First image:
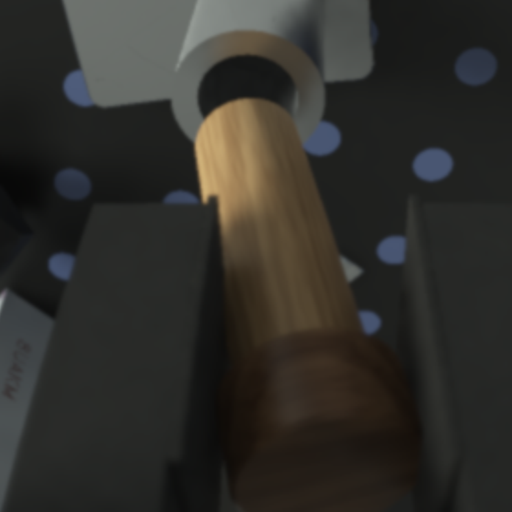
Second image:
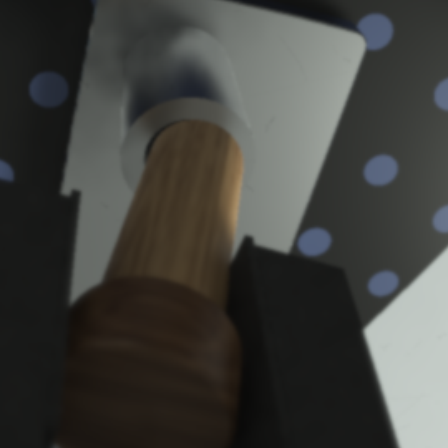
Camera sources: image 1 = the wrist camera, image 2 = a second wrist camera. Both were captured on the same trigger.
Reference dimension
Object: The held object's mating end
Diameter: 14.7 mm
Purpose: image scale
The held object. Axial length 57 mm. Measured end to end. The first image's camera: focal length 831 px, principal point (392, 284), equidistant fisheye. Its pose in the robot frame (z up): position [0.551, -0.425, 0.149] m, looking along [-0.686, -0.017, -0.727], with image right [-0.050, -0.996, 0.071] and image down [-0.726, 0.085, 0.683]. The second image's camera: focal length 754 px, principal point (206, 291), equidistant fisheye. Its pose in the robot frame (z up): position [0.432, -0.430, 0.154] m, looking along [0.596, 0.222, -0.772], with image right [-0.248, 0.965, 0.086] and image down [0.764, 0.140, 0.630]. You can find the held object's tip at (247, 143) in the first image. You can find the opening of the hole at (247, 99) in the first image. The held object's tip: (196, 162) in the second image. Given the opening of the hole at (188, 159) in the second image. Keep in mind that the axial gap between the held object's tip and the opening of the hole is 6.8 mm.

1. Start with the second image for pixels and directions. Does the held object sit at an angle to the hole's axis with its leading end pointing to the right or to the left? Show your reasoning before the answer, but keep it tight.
Leading end at (196, 162)
50 mm back along its center line: (143, 374)
If it were straight, that would be at (232, 400)
The difference has a component of 83.2 px to the left
At about 9.7 px/mm, that's 83.2 / 9.7 = 8.6 mm
Its back end leans asin(8.6 / 50) = 10° that way, so its leading end points to the right
So: right
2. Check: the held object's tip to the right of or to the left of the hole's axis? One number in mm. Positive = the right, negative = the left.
+1.2
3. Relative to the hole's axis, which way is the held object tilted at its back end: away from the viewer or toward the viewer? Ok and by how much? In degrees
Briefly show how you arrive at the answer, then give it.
Leading end at (196, 162)
50 mm back along its center line: (143, 374)
If it were straight, that would be at (232, 400)
The difference has a component of 30.8 px toward the viewer
At about 6.67 px/mm, that's 30.8 / 6.67 = 4.6 mm
Its back end leans asin(4.6 / 50) = 5° that way, so its leading end points away from the viewer
So: toward, 5°
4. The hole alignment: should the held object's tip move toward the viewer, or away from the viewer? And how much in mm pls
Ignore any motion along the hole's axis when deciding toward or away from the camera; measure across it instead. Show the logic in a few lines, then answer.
The second image: leading end at (196, 162), hole at (188, 159)
The first image: leading end at (247, 143), hole at (247, 99)
Let g be the gap along the axis, d the offset away from the second image's camera, and s the offset to the right in the second image
s ≈ 1.2 mm
In the second image it looks 0.7 mm out along the axis: 0.49 g + 0.87 d - 0.01 s = 0.7
In the first image it looks 6.2 mm out along the axis: 0.51 g - 0.69 d + 0.51 s = 6.2
Solving: g = 6.8 mm, d = -3.0 mm
So: away, 3.0 mm
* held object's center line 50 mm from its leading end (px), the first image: (317, 423)
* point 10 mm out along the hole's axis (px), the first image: (242, 136)
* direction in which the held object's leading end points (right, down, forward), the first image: [-0.26, -0.67, 0.69]
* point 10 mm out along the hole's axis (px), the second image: (192, 190)
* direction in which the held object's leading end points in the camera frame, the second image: [0.10, -0.57, 0.81]
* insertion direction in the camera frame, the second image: [-0.09, -0.63, 0.77]
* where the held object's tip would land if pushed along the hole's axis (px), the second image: (193, 142)
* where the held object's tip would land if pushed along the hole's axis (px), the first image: (250, 118)
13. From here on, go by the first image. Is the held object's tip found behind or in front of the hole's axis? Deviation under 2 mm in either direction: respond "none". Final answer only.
behind
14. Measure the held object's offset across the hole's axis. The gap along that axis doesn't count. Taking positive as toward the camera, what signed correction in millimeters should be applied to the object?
+3.2 mm
